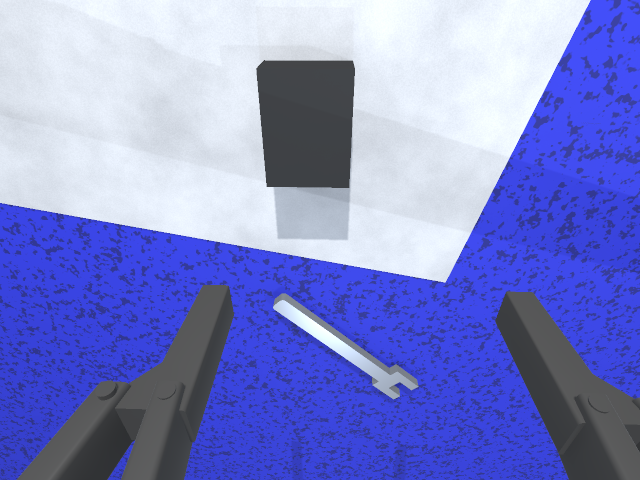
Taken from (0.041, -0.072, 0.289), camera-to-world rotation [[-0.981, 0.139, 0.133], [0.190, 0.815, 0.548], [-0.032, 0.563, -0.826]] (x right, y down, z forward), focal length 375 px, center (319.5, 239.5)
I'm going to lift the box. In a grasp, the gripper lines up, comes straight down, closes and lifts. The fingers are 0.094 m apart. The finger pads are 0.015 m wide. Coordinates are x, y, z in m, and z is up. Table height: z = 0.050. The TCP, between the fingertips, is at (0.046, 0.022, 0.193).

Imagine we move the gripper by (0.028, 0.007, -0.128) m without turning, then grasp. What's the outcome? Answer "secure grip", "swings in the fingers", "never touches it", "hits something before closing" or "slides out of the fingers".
secure grip
